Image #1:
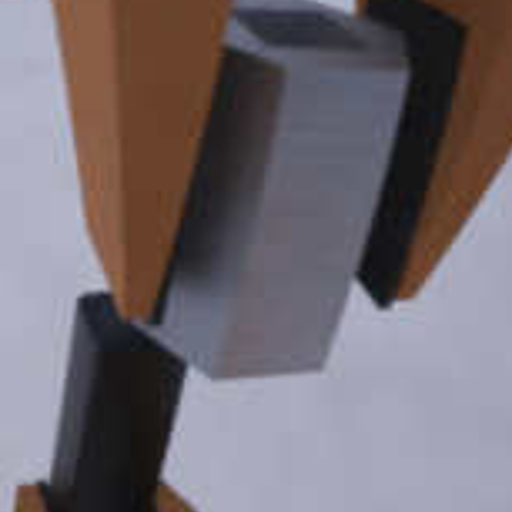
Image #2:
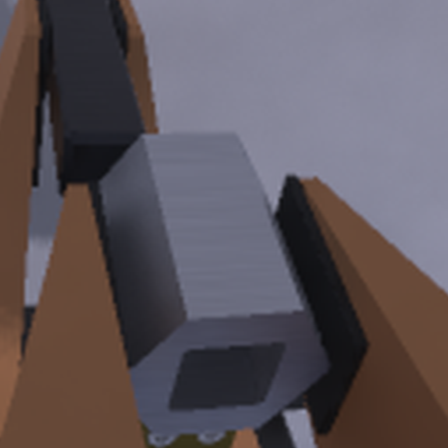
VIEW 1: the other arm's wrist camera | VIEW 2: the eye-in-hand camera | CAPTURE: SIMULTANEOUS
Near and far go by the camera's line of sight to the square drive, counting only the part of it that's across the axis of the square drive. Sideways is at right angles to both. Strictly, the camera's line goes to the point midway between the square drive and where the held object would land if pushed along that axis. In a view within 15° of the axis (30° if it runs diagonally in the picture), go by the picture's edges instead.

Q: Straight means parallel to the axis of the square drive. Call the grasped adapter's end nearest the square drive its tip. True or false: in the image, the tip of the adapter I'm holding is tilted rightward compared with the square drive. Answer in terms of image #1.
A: False
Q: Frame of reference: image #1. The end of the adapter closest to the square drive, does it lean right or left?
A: It leans left.
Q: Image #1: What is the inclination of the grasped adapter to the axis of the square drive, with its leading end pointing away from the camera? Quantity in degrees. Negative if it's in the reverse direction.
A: 3
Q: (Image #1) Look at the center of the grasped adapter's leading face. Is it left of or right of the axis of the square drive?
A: right
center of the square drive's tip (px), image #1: [135, 310]
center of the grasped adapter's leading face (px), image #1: [233, 315]
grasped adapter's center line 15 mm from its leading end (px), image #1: [268, 172]
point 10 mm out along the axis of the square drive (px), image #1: [150, 215]
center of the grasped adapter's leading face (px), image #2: [177, 193]
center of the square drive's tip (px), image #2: [103, 170]
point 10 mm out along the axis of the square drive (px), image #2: [114, 224]
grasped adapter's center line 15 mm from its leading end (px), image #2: [201, 284]
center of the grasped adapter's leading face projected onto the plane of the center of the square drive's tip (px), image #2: [176, 189]
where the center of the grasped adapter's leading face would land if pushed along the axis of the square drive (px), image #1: [231, 322]
